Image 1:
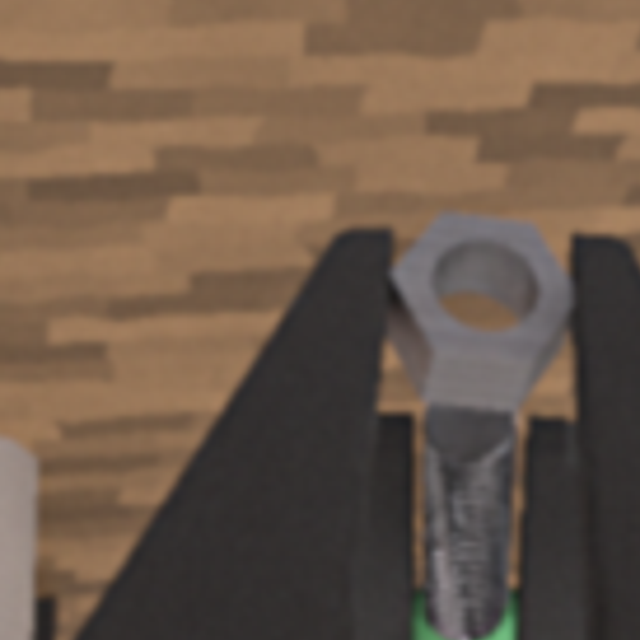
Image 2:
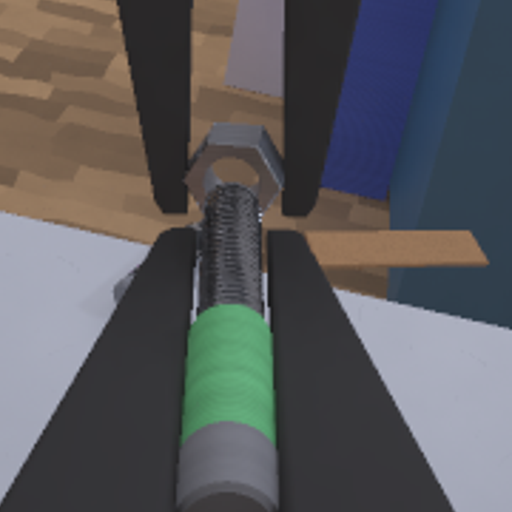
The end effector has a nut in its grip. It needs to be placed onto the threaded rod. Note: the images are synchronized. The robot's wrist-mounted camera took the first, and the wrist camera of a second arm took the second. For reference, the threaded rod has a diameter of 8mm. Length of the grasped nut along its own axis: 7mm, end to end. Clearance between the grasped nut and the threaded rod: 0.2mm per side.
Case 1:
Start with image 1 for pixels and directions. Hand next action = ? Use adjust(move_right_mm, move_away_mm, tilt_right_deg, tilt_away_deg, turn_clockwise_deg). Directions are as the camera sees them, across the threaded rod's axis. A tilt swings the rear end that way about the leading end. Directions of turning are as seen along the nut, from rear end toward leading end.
adjust(0.1, -1.4, -8, 0, 0)
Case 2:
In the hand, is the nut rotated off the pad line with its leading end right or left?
Left
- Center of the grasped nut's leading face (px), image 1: (471, 337)
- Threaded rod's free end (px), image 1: (470, 417)
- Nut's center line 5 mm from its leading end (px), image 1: (481, 298)
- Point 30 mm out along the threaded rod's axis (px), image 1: (477, 175)
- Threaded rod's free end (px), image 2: (232, 206)
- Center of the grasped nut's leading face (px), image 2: (231, 184)
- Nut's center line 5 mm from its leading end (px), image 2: (236, 168)
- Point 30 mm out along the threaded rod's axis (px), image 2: (233, 113)
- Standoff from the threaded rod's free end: 9 mm
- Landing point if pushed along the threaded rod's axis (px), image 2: (231, 215)
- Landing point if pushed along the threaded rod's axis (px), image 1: (469, 402)
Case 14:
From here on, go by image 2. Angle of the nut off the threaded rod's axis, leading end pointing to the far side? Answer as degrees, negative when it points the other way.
0
